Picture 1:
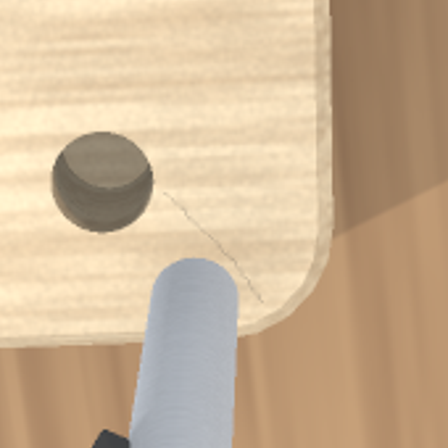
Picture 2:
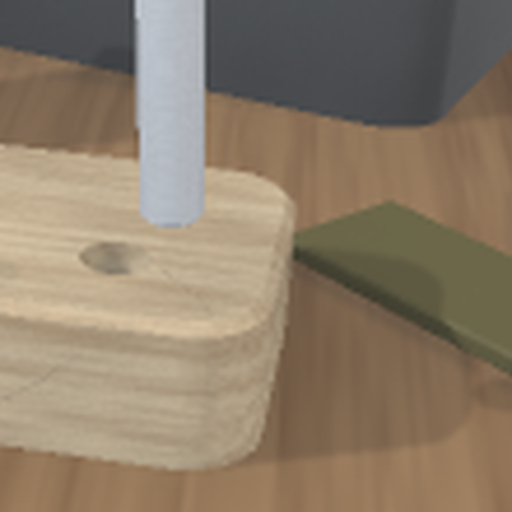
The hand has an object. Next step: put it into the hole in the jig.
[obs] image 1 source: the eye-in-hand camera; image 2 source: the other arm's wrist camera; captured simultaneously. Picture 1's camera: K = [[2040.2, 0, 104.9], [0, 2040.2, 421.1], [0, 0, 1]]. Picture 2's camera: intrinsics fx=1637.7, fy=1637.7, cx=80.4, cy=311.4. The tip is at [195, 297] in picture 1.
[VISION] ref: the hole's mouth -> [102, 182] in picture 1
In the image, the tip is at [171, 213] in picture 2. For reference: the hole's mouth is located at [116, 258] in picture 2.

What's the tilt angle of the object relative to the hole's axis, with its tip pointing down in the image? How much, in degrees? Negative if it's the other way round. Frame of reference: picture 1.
-5

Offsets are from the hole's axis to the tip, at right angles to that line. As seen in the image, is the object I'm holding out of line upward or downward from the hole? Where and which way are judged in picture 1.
downward

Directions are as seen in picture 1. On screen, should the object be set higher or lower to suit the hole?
higher

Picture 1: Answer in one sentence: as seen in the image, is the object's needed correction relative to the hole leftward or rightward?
Its needed correction is leftward.

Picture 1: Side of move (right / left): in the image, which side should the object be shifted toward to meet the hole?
Left

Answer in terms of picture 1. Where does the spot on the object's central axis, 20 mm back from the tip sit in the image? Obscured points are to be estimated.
[186, 379]

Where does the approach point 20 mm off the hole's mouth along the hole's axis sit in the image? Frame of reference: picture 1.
[94, 231]

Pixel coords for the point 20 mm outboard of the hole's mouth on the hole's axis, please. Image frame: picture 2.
[121, 123]

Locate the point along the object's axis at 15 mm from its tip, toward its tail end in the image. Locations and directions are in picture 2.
[171, 108]

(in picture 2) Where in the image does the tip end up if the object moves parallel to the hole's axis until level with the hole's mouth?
[167, 294]

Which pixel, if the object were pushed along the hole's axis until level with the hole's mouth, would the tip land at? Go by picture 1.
[193, 265]
